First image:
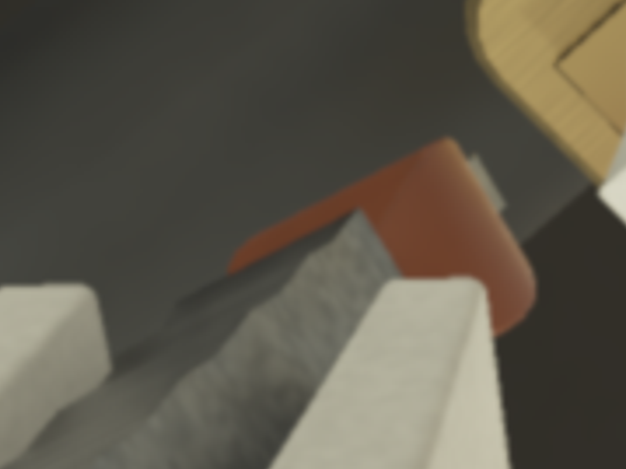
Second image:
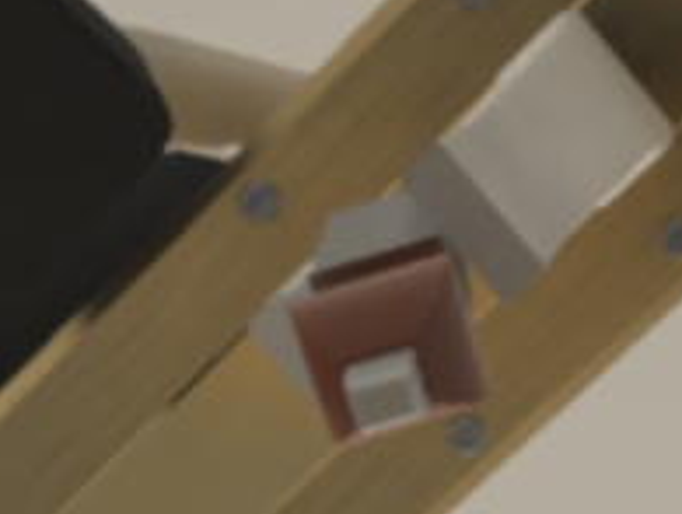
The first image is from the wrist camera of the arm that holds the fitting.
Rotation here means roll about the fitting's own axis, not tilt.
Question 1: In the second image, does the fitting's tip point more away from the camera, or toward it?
Toward
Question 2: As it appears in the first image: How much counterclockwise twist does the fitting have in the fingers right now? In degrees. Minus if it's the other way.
26
